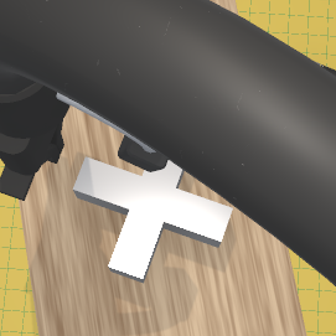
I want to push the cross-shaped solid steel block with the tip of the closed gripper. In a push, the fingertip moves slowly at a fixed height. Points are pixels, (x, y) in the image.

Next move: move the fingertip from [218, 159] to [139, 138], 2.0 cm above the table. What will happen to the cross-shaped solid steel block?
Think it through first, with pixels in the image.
In the image, it goes mostly left.
The center of mass is at [152, 202].
The push's line passes above the center of mass.
Pushing left, above the center of mass, turns it counterclockwise.
Answer: It slides, and turns counterclockwise by about 35° (seen from above).
